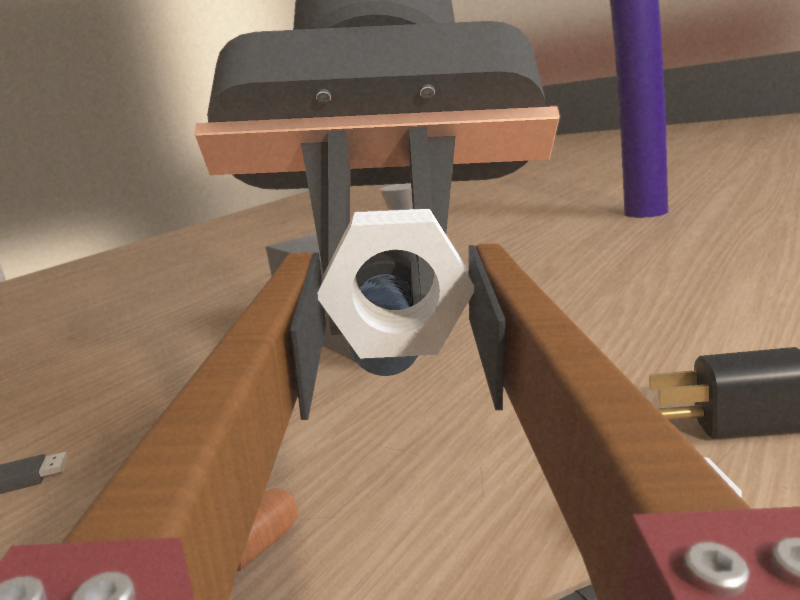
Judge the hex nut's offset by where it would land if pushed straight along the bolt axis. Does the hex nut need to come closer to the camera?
No.

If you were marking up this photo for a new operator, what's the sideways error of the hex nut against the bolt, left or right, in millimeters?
Right, 2.9 mm

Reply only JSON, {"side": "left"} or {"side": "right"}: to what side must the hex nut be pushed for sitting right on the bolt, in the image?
{"side": "left"}

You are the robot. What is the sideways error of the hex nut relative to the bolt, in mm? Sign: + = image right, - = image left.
+2.9 mm
